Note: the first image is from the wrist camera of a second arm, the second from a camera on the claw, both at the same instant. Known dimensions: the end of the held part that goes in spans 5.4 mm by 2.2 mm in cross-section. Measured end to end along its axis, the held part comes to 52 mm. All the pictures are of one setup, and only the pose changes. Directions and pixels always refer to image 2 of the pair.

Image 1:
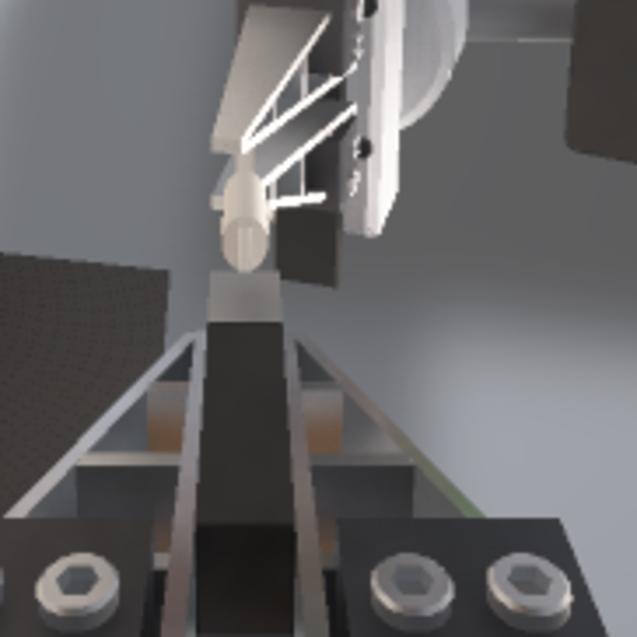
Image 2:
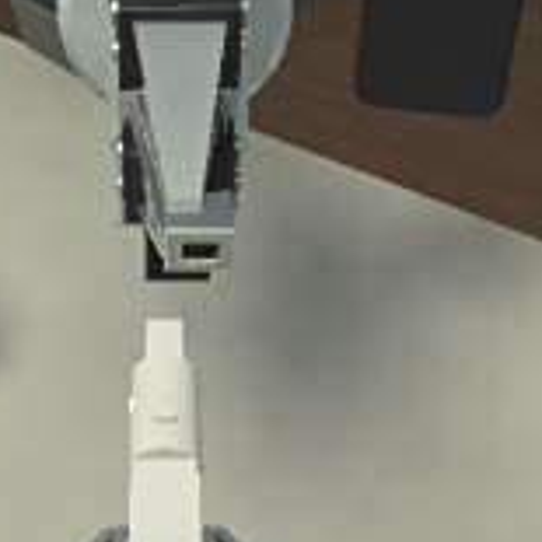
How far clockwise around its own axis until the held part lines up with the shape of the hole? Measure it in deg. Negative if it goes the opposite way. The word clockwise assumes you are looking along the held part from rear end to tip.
0
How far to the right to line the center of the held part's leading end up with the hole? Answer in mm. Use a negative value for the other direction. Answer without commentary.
5.9
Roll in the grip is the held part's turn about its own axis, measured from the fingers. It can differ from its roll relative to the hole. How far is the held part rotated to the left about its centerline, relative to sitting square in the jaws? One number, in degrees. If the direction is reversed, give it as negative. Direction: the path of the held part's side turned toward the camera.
0
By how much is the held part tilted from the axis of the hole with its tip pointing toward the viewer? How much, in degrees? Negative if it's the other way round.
0
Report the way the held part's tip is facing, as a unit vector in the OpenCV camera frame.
[-0.01, -0.56, 0.83]

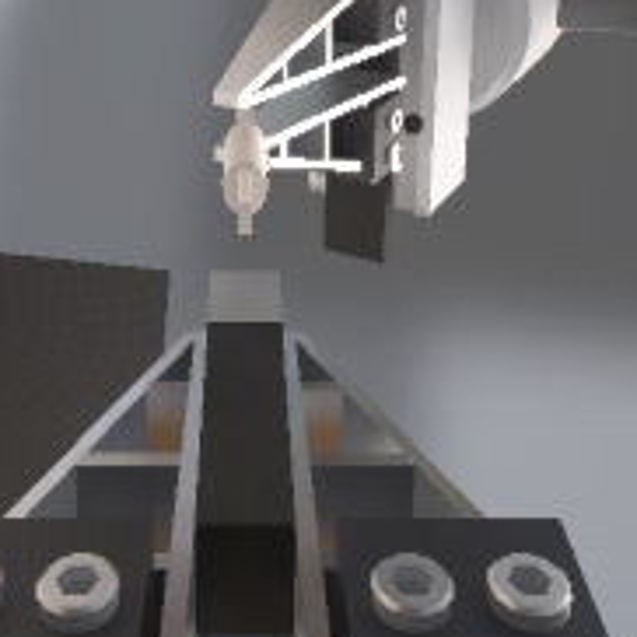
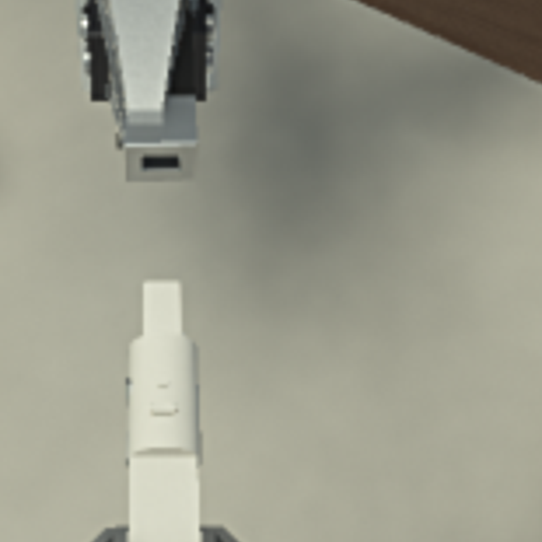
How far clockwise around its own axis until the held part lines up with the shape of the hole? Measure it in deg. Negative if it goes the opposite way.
0
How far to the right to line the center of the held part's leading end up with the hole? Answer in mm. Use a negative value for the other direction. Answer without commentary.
0.0
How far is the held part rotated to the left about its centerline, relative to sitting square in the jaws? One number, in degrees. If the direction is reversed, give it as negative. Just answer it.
0
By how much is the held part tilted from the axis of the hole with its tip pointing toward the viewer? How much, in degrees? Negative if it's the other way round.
0
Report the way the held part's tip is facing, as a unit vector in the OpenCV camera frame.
[-0.02, -0.72, 0.69]

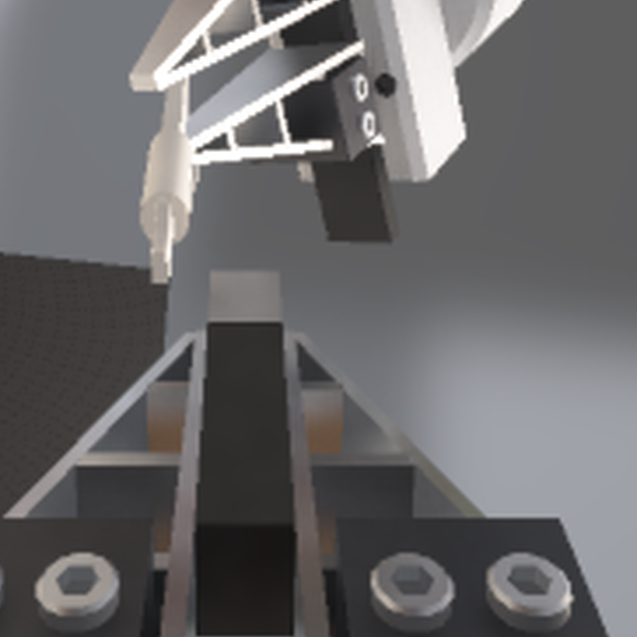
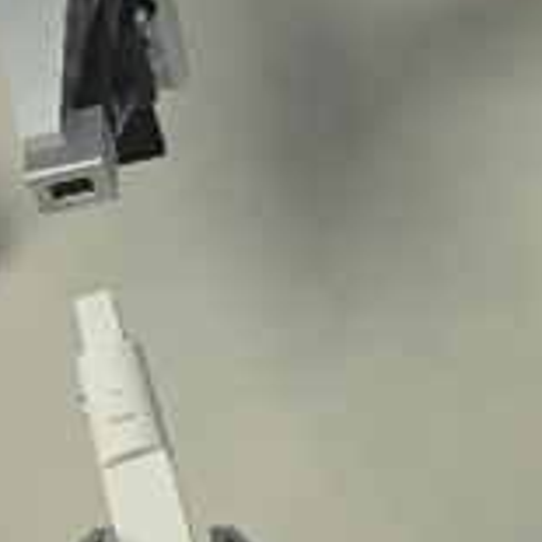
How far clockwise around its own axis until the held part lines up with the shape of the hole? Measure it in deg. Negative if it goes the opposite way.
0
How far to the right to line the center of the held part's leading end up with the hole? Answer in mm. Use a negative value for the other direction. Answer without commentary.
-3.1
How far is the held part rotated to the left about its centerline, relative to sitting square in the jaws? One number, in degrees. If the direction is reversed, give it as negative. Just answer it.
14
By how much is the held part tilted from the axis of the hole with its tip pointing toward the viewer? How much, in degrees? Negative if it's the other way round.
-2
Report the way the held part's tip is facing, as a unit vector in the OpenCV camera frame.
[-0.24, -0.67, 0.70]

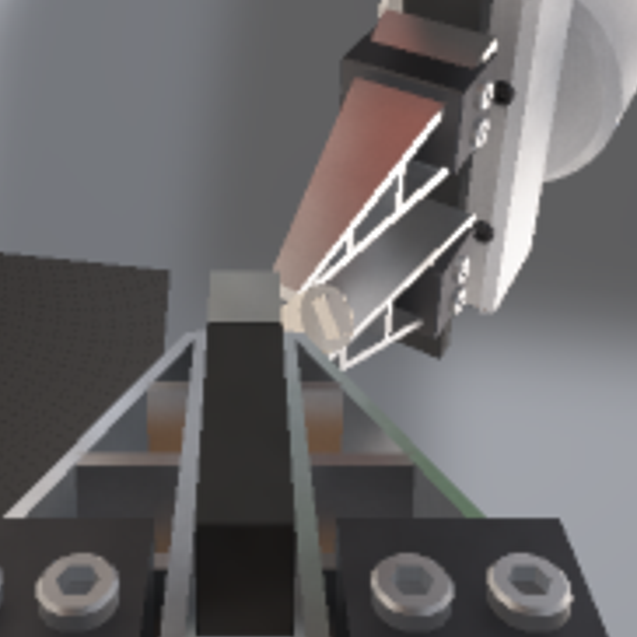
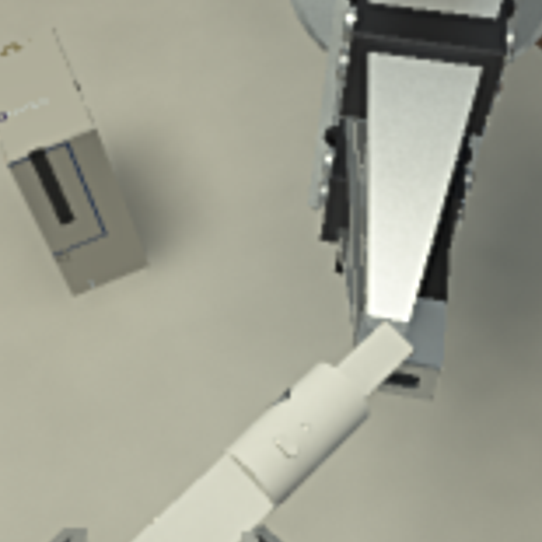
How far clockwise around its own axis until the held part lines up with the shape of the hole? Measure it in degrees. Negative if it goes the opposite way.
-20
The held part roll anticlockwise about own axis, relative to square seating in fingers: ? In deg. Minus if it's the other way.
-17
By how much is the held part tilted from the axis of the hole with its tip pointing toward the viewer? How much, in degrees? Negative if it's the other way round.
1
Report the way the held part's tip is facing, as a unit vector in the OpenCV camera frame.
[0.71, -0.56, 0.42]
